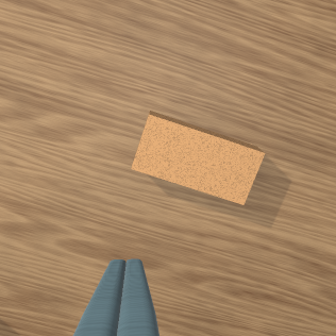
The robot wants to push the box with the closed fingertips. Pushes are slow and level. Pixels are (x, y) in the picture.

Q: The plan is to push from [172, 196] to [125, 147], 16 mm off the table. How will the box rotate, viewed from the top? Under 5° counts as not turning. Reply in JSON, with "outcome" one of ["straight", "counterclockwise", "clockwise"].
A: {"outcome": "clockwise"}
